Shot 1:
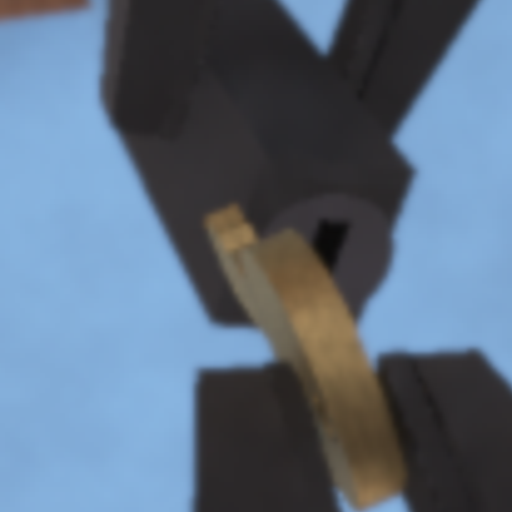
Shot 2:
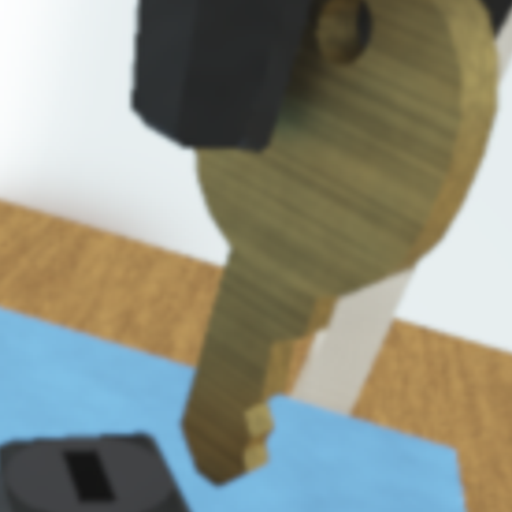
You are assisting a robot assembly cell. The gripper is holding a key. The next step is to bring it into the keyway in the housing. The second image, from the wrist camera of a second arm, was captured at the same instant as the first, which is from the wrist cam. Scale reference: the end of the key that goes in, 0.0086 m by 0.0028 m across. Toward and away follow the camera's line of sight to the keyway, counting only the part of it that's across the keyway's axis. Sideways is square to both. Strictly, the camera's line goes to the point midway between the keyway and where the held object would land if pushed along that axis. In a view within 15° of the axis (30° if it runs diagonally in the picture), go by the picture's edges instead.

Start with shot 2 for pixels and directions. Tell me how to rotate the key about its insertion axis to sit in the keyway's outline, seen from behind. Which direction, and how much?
Clockwise, 32 degrees
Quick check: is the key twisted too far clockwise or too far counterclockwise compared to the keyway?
counterclockwise
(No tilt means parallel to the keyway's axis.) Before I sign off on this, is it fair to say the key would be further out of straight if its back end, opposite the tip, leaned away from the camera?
No
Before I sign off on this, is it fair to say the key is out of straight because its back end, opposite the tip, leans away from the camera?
No
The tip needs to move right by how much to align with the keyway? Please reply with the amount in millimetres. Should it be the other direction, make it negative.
-11
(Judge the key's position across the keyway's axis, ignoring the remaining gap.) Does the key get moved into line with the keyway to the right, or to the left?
left
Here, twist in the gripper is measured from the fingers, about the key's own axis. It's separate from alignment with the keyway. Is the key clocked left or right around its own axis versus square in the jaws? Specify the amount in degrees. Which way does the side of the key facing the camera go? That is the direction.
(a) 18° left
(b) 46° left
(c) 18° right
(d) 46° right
c
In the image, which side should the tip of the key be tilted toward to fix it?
Right
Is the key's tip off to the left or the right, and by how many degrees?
The left, 6°
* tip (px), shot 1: (225,232)
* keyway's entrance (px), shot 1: (320,262)
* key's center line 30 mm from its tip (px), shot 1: (326,376)
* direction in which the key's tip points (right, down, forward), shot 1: [-0.19, -0.46, 0.87]
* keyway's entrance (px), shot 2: (88,476)
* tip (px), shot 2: (217,475)
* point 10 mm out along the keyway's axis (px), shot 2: (98,366)
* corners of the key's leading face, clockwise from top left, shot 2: (195,472), (218,461), (239,477), (217,488)
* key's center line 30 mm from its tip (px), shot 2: (336,107)
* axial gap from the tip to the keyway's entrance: 1 mm
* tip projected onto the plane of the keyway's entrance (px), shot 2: (216,484)
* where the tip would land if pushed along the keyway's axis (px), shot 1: (223,228)
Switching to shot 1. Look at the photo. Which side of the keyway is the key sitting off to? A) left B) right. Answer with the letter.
A
